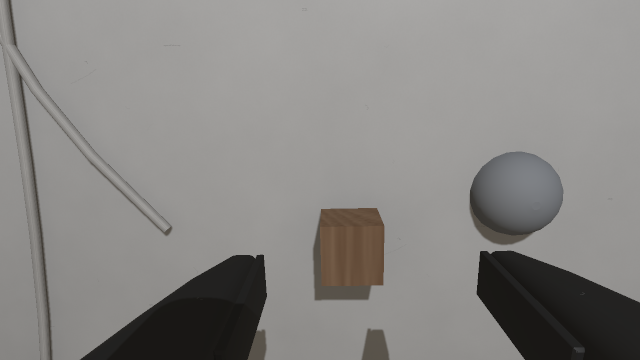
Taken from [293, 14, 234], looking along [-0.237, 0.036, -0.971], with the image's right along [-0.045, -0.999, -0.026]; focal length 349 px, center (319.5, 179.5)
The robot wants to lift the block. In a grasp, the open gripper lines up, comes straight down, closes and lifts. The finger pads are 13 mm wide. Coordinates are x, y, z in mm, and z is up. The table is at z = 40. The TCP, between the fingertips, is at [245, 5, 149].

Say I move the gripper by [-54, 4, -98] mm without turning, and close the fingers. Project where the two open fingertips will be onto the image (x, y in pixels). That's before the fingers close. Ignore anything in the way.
[296, 274] and [394, 272]

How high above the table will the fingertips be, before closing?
11 mm

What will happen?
It's held firmly, and lifts cleanly.

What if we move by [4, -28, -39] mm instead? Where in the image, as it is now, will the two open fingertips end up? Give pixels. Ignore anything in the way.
[356, 212] and [510, 209]

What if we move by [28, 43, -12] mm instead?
[118, 173] and [313, 168]

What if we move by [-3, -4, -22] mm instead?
[290, 249] and [463, 246]

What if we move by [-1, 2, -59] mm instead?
[286, 209] and [417, 207]

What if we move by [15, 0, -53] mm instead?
[285, 177] and [426, 173]

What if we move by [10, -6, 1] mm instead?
[285, 241] and [507, 237]
